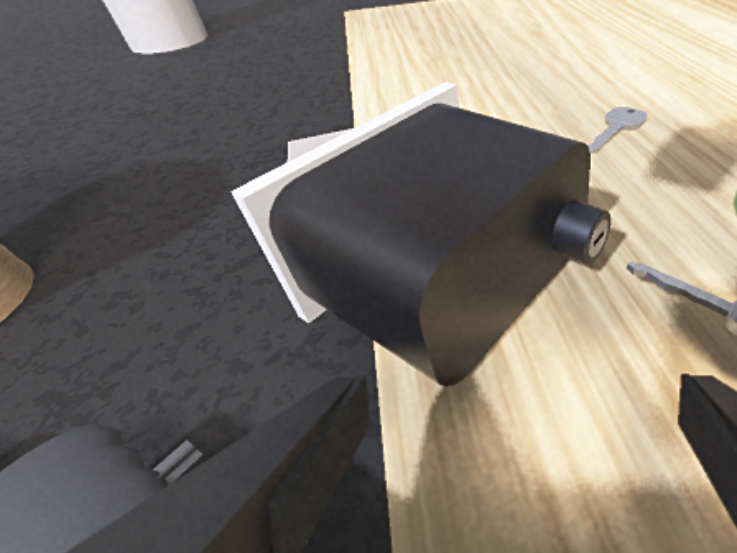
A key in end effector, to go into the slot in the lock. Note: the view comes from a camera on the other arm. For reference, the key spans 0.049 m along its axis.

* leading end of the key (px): (628, 265)
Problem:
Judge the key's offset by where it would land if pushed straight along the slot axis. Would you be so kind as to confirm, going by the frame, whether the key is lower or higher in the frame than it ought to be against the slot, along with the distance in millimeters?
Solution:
Lower, 4.2 mm
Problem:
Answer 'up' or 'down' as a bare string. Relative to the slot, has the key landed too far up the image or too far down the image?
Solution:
down
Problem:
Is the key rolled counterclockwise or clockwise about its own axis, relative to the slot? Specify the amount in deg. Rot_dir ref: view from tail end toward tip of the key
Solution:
Hard to tell from this view: probably between 36° clockwise and 1° counterclockwise. I'd look again from closer, or from another side.
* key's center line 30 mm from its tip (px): (729, 310)
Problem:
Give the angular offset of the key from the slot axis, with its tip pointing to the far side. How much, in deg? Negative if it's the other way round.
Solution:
1
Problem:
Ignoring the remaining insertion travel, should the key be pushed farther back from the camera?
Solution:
No.
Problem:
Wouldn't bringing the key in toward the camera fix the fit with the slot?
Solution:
Yes
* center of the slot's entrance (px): (598, 238)
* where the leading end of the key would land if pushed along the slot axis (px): (597, 252)
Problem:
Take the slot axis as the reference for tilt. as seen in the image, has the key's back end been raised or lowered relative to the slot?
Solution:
it's been lowered.
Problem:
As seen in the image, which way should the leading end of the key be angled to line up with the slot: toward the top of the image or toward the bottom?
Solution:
bottom
